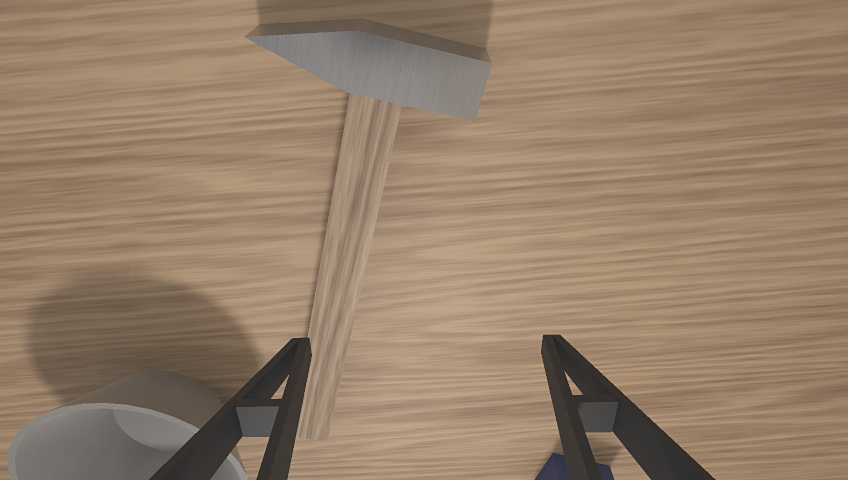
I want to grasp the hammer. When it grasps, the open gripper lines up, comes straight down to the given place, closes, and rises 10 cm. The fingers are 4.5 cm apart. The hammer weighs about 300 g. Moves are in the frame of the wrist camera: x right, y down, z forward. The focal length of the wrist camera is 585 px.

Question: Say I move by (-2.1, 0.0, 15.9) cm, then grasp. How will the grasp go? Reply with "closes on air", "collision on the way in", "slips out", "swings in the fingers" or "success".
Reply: collision on the way in

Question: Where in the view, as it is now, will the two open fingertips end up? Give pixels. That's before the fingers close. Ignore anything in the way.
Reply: (331, 285) and (428, 284)

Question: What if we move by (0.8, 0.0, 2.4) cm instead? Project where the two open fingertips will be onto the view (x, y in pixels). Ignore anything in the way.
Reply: (364, 327) and (555, 325)

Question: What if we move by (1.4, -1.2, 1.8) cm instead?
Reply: (389, 277) and (589, 274)

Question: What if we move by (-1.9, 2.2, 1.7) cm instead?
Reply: (242, 431) and (443, 429)

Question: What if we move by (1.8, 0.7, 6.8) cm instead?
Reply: (410, 329) and (554, 327)
